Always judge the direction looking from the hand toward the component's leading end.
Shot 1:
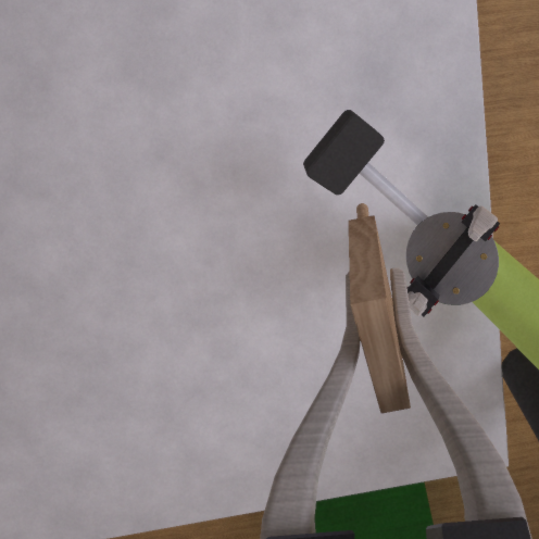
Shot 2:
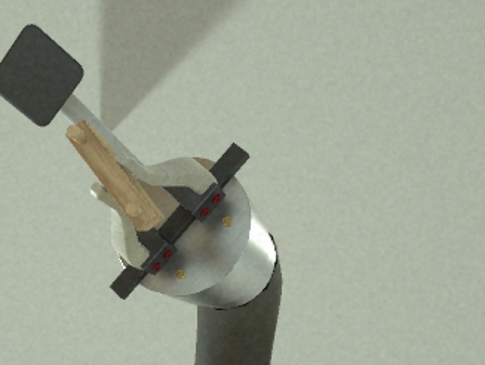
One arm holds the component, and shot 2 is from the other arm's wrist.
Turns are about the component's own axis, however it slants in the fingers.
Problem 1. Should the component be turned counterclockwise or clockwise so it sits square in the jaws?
Clockwise
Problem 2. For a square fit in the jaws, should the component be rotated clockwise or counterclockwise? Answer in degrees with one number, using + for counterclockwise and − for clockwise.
-11
